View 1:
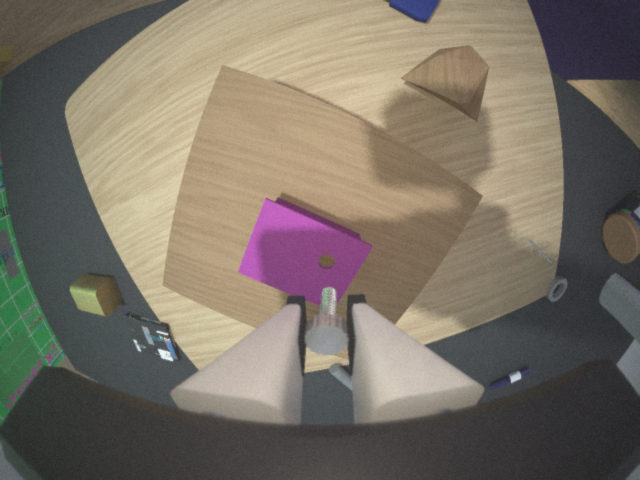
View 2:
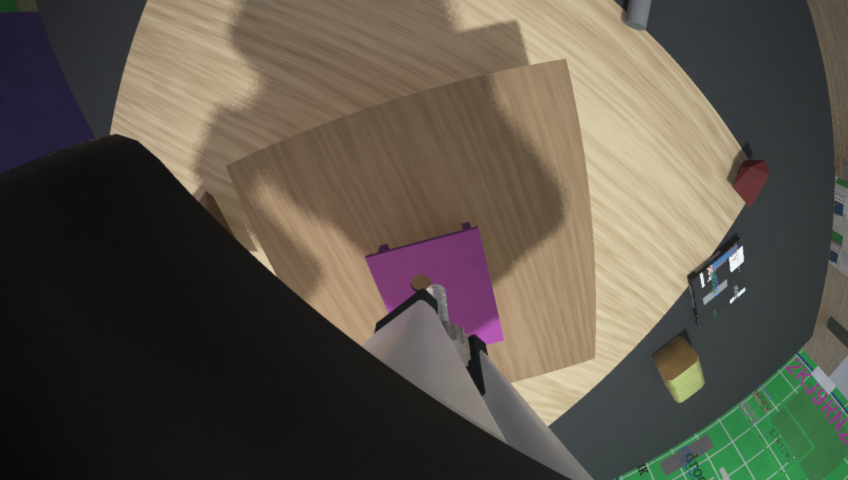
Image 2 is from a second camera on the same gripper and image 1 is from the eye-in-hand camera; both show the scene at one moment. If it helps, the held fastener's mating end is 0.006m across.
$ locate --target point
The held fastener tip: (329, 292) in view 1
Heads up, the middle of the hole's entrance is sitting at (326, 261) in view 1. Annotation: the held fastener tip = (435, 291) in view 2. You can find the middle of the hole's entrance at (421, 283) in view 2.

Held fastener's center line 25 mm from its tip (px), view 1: (326, 335)
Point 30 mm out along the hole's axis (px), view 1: (326, 304)
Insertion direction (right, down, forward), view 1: [0.02, -0.41, 0.91]
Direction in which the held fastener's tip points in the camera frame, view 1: [0.06, -0.40, 0.91]
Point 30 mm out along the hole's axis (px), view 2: (419, 342)
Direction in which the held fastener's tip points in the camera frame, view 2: [-0.01, -0.45, 0.89]
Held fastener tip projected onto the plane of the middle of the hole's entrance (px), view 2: (434, 269)
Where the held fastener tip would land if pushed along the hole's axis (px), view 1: (328, 275)
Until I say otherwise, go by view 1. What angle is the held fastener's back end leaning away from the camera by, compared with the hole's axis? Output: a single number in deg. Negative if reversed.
-1
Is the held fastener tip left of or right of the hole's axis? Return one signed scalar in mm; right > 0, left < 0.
0.9
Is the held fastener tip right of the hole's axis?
Yes
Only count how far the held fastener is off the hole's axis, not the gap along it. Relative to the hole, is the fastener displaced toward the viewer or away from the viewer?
Away from the viewer
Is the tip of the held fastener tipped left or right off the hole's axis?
Right
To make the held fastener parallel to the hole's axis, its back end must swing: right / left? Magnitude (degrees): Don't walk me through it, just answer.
Right, 2°
